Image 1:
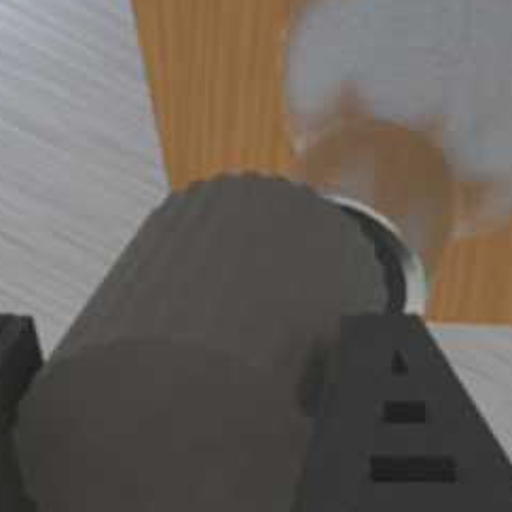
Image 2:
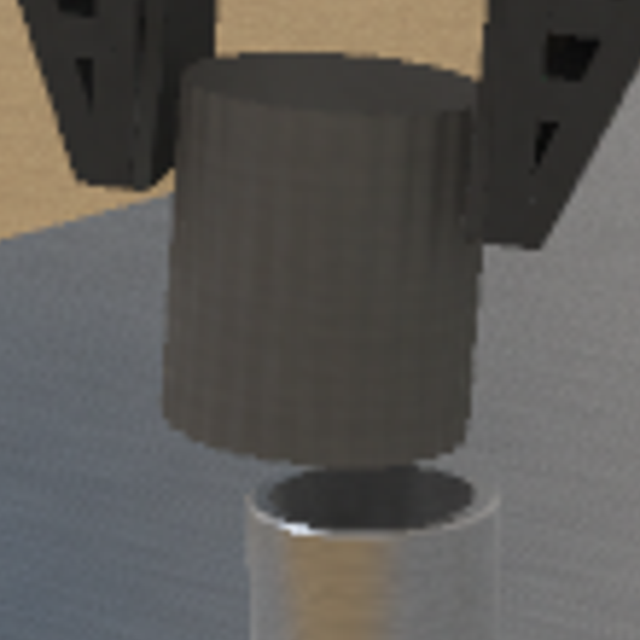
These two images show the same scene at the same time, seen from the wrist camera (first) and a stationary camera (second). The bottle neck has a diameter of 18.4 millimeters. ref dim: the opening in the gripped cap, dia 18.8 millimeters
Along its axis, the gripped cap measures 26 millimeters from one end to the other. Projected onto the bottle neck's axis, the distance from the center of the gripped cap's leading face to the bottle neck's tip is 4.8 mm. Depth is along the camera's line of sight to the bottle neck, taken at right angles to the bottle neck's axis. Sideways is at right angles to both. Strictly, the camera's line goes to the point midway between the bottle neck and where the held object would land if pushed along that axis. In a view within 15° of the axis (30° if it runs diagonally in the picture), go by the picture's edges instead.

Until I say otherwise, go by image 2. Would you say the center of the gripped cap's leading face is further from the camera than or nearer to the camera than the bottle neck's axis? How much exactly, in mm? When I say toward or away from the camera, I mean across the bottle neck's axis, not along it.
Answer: 3 mm further

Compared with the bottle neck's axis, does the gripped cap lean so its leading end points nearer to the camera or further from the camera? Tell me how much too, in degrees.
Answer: 1° further

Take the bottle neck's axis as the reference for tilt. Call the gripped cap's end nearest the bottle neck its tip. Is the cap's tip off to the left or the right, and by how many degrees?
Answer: The left, 5°

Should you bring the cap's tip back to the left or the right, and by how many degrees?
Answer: The right, 5°
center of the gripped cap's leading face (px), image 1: [260, 286]
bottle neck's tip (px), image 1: [328, 283]
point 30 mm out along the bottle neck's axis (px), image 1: [210, 497]
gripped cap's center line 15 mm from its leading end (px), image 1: [214, 383]
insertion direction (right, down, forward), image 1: [0.13, -0.48, 0.87]
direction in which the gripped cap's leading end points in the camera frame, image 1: [0.03, -0.48, 0.88]
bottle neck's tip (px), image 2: [371, 494]
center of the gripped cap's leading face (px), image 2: [313, 420]
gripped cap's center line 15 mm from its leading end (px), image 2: [327, 223]
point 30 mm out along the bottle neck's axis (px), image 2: [360, 92]
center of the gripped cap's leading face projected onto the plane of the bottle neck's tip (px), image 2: [315, 482]
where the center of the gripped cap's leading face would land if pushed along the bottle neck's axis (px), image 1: [277, 259]
